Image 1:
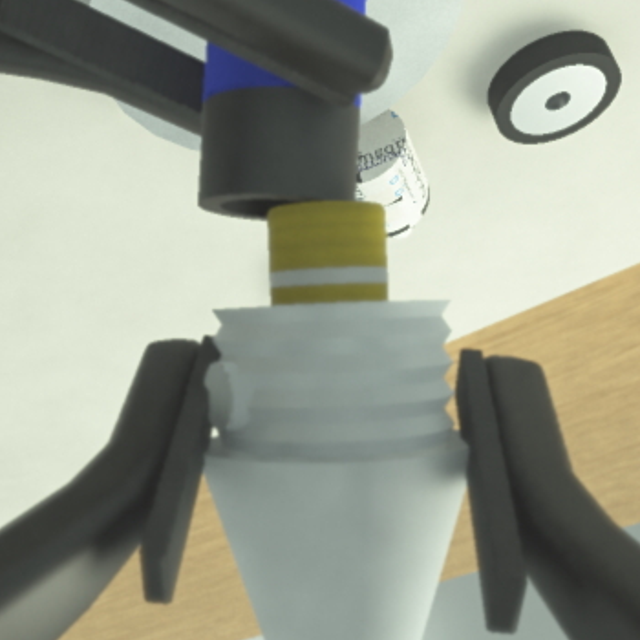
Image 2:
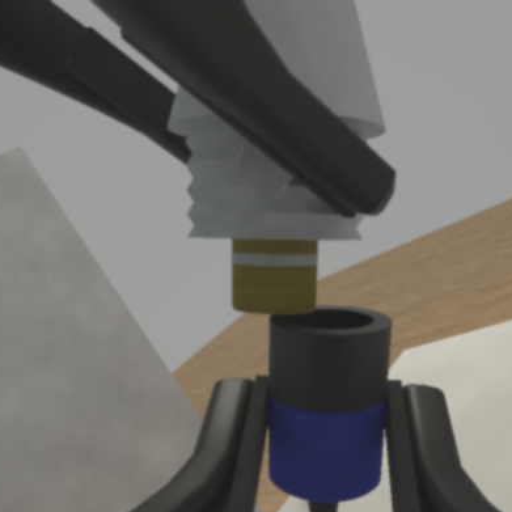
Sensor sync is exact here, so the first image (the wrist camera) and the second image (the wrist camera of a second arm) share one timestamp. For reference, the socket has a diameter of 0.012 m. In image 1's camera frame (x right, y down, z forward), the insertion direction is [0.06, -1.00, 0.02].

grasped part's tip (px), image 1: [325, 208]
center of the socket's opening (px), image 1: [275, 209]
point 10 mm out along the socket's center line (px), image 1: [270, 303]
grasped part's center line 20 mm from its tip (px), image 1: [333, 409]
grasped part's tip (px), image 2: [273, 309]
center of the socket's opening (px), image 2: [330, 318]
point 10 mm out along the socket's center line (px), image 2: [332, 243]
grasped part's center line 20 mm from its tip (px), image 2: [276, 156]
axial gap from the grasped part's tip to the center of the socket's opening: 0.7 mm
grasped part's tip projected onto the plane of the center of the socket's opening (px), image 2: [273, 314]
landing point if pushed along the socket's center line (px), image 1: [326, 201]
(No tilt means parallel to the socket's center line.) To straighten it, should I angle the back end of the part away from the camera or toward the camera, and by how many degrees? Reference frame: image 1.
Toward the camera, 3 degrees
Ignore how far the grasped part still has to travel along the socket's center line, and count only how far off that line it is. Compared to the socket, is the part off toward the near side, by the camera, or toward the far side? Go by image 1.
Toward the near side, 6.1 mm.
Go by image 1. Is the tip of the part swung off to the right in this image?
No.
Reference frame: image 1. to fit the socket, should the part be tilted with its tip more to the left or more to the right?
right
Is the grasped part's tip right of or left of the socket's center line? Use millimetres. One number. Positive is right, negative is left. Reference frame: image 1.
5.1
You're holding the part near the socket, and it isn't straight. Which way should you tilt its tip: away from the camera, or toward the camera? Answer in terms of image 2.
away
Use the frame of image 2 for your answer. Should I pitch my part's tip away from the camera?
Yes.
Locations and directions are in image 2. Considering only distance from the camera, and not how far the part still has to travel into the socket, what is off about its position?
It is too far from the camera
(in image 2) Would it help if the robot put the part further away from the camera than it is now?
No
